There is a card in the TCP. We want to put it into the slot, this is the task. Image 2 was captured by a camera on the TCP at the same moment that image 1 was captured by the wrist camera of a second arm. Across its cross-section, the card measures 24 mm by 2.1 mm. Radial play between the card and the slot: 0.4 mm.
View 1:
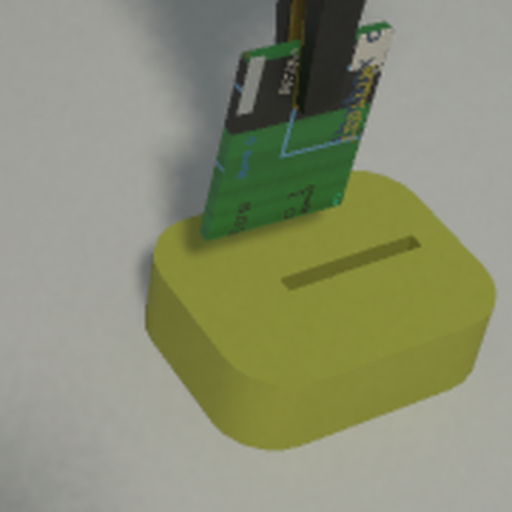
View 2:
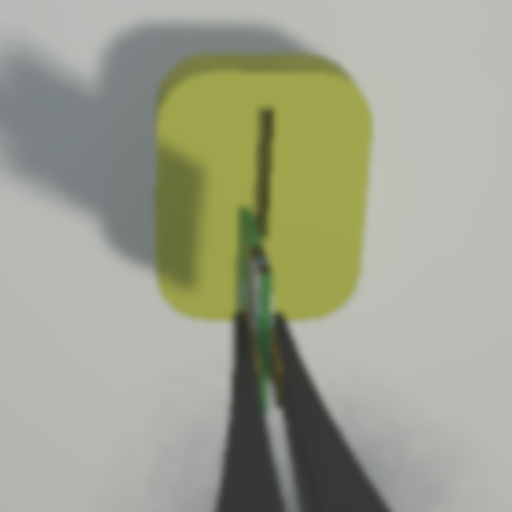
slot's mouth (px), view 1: (351, 262)
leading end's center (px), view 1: (270, 219)
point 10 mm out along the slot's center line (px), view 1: (364, 213)
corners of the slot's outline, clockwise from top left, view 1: (279, 278), (411, 234), (422, 246), (289, 290)
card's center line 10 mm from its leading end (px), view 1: (285, 166)
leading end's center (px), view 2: (242, 273)
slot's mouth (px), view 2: (263, 175)
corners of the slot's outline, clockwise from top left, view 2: (258, 108), (274, 108), (268, 240), (252, 240)
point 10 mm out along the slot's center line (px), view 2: (269, 195)
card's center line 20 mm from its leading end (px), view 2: (254, 319)
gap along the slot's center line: 10.4 mm
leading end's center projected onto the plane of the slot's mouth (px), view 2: (237, 248)
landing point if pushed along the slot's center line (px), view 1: (260, 270)
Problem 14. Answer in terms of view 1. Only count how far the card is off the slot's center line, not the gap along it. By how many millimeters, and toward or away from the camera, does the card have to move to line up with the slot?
6.3 mm away from the camera.
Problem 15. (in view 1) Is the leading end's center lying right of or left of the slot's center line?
left
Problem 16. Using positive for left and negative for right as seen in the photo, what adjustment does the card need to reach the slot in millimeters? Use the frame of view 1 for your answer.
-13.2 mm
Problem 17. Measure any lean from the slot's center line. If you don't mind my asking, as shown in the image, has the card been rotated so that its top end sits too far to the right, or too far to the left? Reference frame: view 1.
Its top end sits 3° too far to the right.
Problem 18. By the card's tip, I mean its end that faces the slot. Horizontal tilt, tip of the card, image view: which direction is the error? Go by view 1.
Left
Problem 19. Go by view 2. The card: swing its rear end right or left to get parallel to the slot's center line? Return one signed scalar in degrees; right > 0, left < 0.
-1
